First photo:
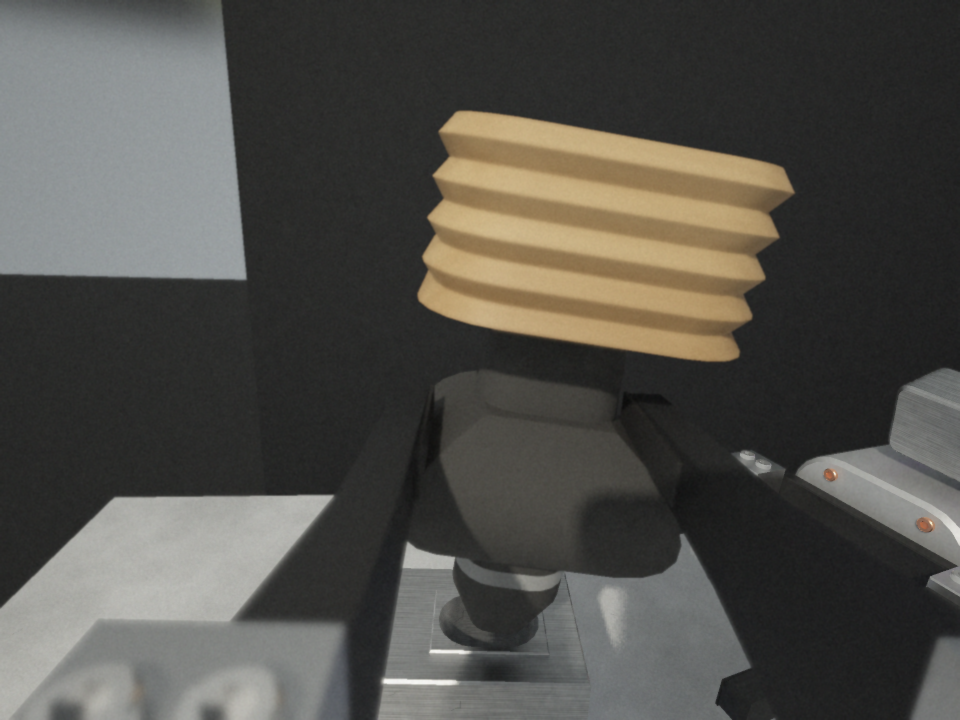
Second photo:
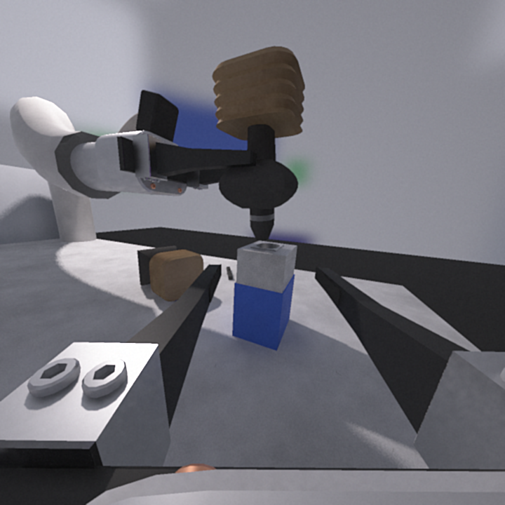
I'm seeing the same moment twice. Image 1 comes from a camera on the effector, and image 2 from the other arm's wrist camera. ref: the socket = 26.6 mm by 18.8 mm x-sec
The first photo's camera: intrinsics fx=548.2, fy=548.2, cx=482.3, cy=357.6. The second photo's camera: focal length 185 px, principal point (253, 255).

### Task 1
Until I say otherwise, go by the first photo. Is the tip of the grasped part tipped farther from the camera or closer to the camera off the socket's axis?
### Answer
Farther
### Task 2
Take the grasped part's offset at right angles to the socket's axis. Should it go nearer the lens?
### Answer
No
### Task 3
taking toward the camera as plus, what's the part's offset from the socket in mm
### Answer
+5.3 mm
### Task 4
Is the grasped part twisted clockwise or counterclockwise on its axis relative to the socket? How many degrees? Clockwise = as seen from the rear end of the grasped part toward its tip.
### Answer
0°
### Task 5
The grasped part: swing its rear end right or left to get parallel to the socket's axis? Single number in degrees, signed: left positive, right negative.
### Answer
7
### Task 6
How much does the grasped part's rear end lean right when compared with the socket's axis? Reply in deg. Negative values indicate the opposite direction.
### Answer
7
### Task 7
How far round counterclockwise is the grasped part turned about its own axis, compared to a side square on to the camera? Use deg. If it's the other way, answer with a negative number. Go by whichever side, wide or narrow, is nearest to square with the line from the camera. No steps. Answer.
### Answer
11
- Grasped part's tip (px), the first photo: (496, 617)
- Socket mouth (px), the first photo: (488, 619)
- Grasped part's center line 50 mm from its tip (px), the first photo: (534, 444)
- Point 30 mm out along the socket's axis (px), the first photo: (493, 521)
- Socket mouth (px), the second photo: (268, 245)
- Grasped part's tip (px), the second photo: (262, 238)
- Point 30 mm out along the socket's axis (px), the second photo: (271, 211)
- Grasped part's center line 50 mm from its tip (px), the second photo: (262, 178)
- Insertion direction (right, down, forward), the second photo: [-0.06, 0.97, 0.24]
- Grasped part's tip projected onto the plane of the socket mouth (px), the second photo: (262, 245)
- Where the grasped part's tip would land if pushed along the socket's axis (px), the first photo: (495, 635)
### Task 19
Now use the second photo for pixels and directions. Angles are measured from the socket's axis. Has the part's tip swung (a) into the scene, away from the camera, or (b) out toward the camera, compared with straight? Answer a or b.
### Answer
a
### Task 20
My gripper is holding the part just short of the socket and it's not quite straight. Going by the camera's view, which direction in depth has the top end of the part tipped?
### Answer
Toward the camera
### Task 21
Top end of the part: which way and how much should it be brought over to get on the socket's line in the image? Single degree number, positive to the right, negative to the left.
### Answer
4°
